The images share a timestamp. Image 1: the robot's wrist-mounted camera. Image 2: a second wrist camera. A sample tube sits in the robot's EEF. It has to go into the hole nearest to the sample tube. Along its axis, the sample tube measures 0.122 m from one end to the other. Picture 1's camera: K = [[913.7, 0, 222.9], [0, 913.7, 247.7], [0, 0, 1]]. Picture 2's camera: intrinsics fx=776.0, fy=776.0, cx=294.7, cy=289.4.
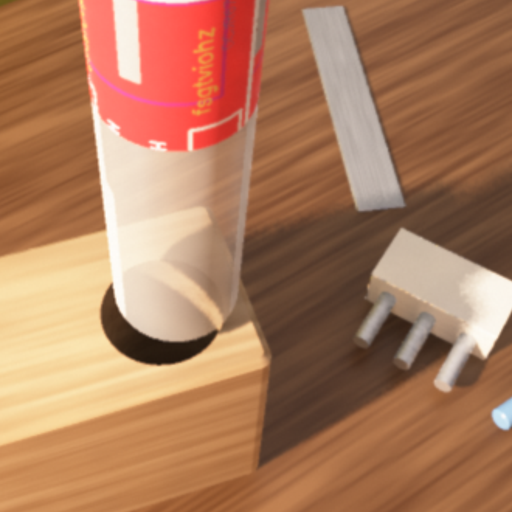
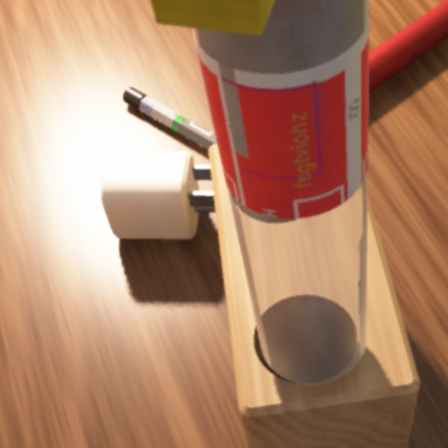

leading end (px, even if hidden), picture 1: (176, 288)
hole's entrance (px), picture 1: (162, 310)
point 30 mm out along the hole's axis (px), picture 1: (155, 225)
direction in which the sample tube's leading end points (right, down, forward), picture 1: [-0.04, 0.54, 0.84]
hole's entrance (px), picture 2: (305, 337)
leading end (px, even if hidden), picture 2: (313, 339)
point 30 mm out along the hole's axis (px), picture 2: (302, 263)
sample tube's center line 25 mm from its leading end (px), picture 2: (307, 279)
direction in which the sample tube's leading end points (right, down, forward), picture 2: [0.07, 0.56, 0.82]
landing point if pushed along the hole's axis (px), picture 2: (313, 349)
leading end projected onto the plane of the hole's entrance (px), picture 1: (177, 299)
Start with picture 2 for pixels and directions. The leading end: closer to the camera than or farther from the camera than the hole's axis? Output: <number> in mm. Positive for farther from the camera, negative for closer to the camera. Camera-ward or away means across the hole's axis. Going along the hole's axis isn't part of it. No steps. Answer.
-3.5
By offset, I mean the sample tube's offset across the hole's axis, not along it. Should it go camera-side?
No.
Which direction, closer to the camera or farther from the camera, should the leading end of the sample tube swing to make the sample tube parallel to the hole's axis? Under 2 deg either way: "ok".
ok
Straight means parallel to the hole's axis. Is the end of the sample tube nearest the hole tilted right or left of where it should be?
right
